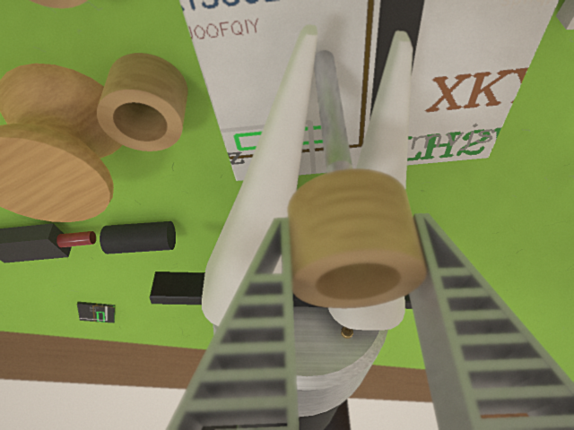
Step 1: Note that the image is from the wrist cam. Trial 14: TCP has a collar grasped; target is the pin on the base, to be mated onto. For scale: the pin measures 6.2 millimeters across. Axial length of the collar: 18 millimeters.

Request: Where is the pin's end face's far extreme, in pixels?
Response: x=340, y=178
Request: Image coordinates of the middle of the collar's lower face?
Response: x=346, y=206
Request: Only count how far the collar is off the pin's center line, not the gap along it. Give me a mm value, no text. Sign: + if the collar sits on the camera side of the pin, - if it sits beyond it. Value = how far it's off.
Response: 2
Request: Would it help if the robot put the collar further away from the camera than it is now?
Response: Yes
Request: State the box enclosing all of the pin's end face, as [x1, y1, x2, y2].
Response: [331, 167, 348, 178]
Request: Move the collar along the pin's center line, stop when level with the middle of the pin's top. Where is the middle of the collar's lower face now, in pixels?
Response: x=340, y=166
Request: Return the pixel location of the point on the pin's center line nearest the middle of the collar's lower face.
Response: x=345, y=213
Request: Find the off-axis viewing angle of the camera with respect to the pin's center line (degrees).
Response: 50°
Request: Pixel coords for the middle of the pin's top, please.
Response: x=339, y=173
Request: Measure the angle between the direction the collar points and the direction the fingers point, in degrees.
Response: 0°
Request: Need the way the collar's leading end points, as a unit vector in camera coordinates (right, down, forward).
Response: [-0.04, -0.82, 0.57]
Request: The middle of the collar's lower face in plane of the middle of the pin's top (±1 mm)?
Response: No
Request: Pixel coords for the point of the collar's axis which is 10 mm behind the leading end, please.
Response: x=352, y=247
